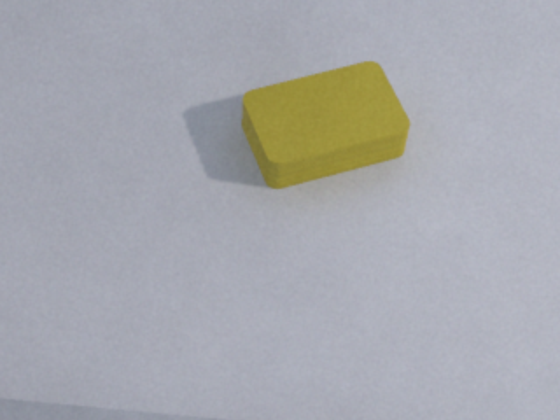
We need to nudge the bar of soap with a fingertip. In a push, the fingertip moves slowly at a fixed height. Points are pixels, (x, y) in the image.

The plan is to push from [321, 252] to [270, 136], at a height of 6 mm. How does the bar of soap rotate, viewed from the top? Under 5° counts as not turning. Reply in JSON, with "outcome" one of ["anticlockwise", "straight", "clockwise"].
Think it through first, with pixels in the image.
In the image, it goes mostly up.
The center of mass is at [324, 124]. Projected to the push's height, it's at [323, 130].
The push's line passes left of the center of mass.
Pushing up, left of the center of mass, turns it clockwise.
Answer: {"outcome": "clockwise"}
